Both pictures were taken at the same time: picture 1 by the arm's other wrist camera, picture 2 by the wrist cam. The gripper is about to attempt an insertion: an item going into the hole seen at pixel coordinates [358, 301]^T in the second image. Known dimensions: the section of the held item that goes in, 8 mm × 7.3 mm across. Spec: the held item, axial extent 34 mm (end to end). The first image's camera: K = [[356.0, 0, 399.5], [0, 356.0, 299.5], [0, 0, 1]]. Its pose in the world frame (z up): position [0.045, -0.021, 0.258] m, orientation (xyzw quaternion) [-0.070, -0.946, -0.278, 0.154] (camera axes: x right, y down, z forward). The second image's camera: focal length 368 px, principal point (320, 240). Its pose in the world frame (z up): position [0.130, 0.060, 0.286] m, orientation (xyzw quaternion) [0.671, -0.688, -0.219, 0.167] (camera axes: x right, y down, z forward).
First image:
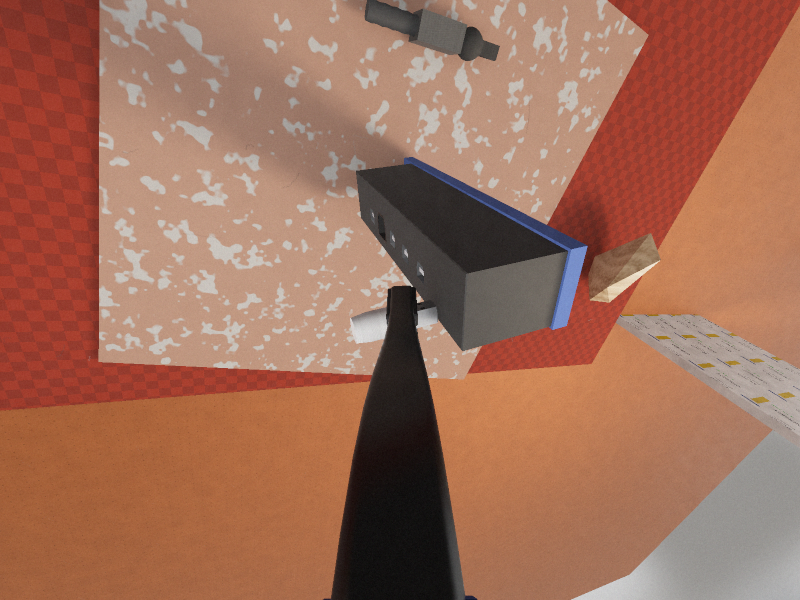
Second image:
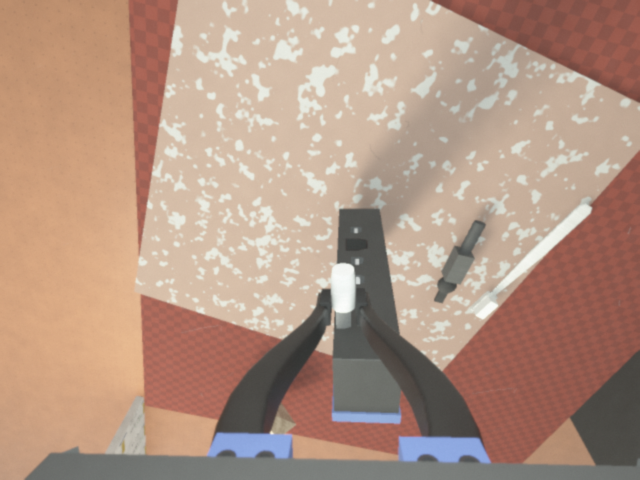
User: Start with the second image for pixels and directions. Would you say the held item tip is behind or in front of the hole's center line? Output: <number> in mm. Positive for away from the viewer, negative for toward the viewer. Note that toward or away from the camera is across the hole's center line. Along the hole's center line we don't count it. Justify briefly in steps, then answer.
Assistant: The second image: leading end at (343, 322), hole at (358, 301)
The first image: leading end at (433, 310), hole at (420, 272)
Let g be the gap along the axis, d the offset away from the second image's camera, and s the offset to the right in the second image
s ≈ -8.1 mm
In the second image it looks -11.1 mm out along the axis: 0.75 g + 0.66 d + 0.02 s = -11.1
In the first image it looks -2.3 mm out along the axis: 0.95 g + 0.27 d - 0.17 s = -2.3
Solving: g = 1.2 mm, d = -18.0 mm
Final answer: -18.0

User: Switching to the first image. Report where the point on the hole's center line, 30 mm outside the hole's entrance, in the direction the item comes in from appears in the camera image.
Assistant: (354, 286)

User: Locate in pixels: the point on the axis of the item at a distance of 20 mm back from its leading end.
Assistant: (387, 322)

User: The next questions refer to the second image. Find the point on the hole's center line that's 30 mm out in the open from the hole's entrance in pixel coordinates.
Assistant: (359, 256)

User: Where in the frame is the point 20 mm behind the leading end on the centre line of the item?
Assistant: (343, 292)

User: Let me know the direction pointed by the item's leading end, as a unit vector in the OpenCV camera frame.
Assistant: [0.04, 0.84, 0.53]

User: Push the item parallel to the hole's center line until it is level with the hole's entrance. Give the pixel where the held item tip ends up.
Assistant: (343, 325)

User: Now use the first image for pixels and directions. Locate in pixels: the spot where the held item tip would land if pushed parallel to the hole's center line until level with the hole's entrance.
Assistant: (437, 309)

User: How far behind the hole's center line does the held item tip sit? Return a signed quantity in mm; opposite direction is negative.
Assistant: -10.7

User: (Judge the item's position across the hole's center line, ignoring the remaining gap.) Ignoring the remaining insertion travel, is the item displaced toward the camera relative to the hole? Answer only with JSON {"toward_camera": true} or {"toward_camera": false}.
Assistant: {"toward_camera": true}

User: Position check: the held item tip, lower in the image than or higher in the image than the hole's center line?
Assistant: lower
